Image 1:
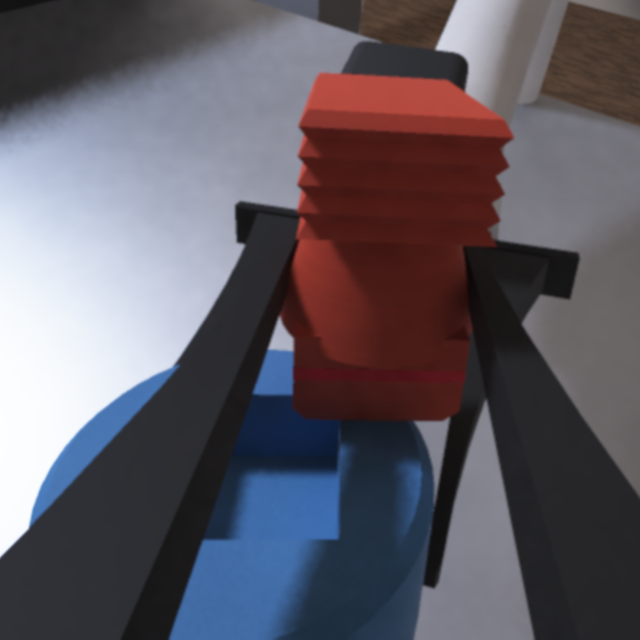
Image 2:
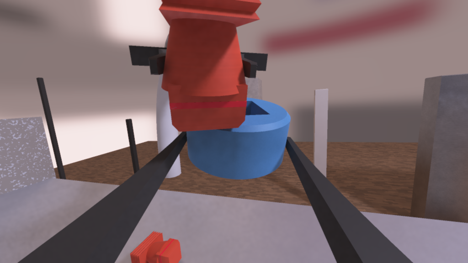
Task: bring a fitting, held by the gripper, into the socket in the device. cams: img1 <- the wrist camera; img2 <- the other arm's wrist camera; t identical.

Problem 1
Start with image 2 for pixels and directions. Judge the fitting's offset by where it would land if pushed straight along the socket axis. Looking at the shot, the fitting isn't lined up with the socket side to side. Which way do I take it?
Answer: Right

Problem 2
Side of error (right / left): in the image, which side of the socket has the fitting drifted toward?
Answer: Left

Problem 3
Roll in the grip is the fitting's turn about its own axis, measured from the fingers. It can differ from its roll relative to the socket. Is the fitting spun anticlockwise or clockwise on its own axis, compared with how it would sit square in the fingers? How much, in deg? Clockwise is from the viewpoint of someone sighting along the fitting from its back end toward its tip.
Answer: Anticlockwise, 5°

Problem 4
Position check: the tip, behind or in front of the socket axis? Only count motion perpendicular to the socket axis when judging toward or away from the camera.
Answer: In front

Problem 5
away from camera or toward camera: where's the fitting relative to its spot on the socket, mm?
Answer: toward camera, 24 mm

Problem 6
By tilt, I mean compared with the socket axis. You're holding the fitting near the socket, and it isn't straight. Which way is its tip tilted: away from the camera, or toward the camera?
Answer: away

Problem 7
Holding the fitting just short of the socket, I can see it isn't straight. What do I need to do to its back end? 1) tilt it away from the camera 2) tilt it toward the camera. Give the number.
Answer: 1

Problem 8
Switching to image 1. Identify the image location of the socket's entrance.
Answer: (249, 456)

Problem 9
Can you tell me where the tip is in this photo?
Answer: (371, 377)

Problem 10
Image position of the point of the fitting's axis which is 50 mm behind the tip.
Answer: (390, 133)

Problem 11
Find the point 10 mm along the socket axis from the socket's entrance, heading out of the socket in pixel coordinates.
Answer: (247, 409)

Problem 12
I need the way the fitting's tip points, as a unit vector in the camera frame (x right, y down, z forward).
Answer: [-0.06, 0.93, 0.37]

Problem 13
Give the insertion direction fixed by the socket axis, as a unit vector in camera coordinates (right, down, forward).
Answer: [-0.06, 0.92, 0.40]

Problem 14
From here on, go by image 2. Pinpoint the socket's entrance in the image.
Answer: (237, 107)

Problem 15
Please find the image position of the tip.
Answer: (206, 118)

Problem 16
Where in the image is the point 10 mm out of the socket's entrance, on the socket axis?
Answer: (238, 91)

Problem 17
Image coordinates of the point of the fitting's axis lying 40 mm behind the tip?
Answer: (204, 22)

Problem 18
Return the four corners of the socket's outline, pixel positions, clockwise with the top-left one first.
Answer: (209, 101), (251, 100), (270, 114), (217, 116)

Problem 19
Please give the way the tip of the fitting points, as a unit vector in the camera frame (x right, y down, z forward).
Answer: [-0.05, 0.90, 0.43]

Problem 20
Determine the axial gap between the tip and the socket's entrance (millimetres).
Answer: 1 mm

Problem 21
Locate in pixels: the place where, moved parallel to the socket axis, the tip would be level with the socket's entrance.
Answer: (206, 120)

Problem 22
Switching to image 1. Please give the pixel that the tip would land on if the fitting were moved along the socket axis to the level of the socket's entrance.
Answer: (370, 379)

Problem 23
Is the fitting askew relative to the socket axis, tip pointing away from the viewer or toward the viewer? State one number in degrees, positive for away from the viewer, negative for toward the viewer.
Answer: -2

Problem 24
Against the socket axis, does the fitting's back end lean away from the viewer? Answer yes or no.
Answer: Yes
